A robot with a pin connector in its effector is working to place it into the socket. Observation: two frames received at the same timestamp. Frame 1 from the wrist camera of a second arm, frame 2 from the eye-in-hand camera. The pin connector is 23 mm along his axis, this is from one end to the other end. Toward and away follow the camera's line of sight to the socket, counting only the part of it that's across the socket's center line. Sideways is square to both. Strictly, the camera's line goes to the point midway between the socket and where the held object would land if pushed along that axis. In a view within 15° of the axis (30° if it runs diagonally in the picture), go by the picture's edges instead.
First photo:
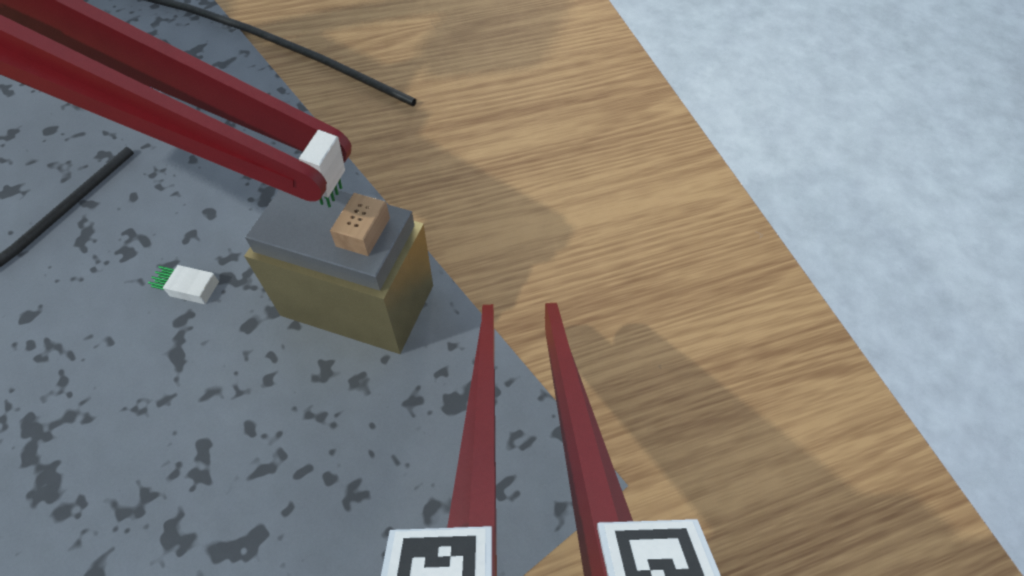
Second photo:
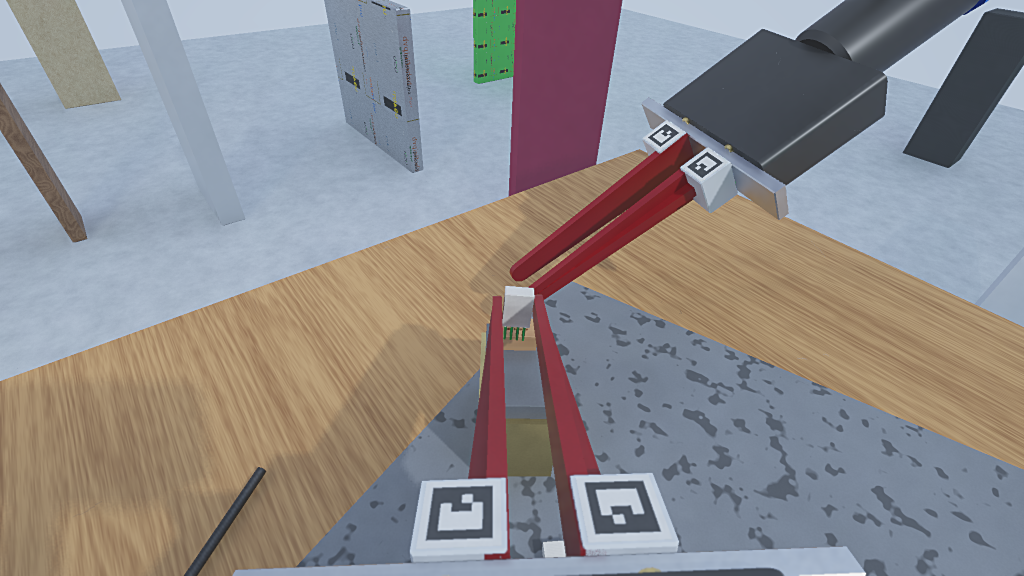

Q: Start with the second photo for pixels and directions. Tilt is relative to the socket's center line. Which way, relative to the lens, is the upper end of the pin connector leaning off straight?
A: Away from the lens
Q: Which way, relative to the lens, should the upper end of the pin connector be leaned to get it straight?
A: Toward the lens
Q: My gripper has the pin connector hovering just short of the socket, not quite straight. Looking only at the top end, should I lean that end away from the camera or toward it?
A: Toward the camera.
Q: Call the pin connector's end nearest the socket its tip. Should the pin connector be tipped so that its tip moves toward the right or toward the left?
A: Its tip should move toward the right.
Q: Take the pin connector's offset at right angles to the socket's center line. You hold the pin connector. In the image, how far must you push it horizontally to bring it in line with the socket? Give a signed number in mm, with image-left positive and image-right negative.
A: -1.4 mm
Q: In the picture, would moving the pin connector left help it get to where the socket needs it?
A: No
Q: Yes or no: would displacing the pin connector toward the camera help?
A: No
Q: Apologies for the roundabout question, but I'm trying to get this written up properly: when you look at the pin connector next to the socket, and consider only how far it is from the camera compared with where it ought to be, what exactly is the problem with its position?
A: It's too close to the camera
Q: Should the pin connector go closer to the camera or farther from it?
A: Farther
